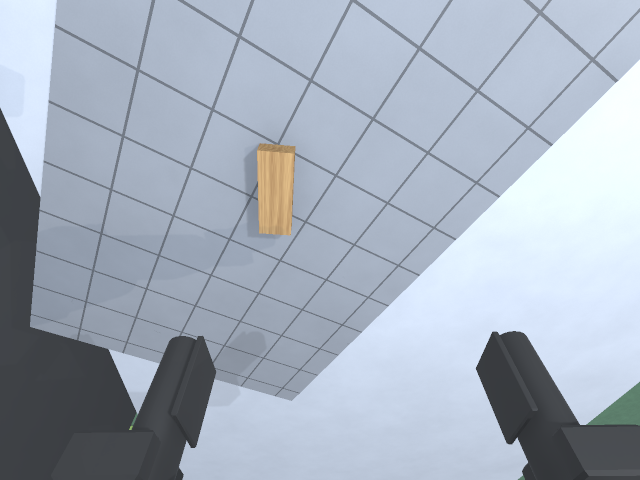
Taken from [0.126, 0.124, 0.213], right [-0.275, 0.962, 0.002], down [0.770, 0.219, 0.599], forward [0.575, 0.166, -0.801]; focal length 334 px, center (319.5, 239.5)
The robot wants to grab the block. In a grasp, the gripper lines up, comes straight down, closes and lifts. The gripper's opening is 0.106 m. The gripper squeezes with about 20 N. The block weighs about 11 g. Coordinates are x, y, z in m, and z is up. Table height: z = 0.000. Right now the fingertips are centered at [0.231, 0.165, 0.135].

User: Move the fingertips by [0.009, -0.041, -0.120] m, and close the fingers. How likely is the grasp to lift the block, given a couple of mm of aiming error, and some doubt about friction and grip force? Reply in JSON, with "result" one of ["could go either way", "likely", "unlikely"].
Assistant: {"result": "unlikely"}

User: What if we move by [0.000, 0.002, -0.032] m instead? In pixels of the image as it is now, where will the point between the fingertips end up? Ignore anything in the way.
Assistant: [346, 292]

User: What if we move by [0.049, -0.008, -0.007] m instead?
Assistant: [297, 396]
